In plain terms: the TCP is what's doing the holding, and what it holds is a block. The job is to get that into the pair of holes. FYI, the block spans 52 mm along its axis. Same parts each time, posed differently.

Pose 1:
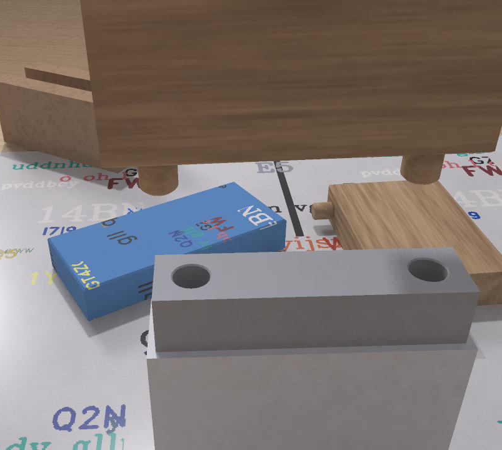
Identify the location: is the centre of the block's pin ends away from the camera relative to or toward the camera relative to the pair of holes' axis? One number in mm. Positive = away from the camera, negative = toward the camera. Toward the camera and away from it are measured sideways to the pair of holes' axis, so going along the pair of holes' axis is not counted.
-1
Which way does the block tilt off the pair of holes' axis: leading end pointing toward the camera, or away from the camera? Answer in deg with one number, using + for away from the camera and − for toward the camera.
2
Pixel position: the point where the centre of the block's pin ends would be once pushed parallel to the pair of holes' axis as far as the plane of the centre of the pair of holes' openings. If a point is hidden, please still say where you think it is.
(284, 274)

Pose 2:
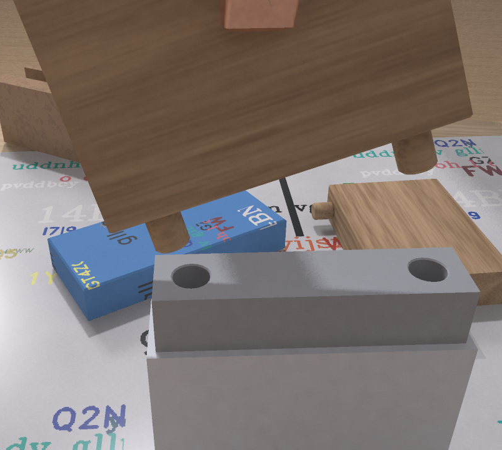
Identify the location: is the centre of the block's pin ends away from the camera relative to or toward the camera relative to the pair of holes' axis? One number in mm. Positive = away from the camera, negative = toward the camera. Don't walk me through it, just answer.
-1
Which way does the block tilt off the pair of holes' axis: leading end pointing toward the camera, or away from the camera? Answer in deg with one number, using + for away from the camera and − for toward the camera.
-10
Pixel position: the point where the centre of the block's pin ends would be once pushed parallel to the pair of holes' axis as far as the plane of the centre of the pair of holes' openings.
(289, 273)

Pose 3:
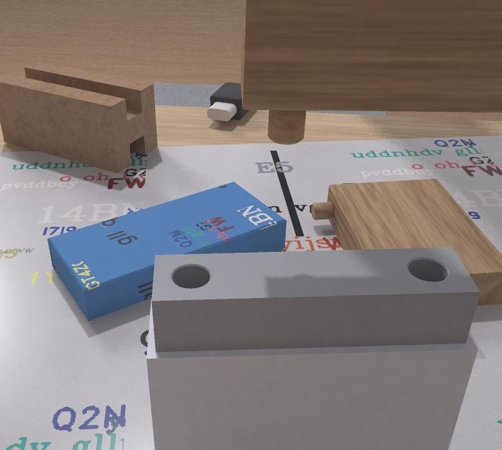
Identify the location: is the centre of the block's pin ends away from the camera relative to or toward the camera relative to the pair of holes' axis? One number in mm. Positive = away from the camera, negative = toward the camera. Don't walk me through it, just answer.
14
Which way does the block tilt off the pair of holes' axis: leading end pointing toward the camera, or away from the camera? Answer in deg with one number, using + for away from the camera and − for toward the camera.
-3
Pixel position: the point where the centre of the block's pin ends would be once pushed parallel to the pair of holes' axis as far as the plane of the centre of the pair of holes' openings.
(390, 241)
